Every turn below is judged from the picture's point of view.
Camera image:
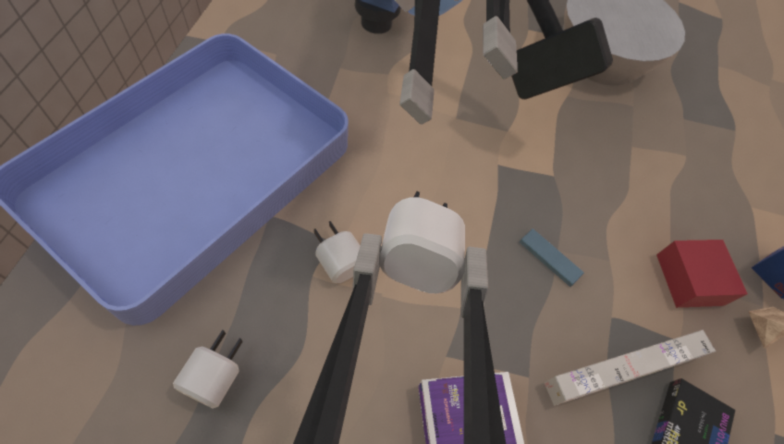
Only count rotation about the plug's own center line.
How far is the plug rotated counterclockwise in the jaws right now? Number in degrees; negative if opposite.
-18
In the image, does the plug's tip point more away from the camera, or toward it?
away
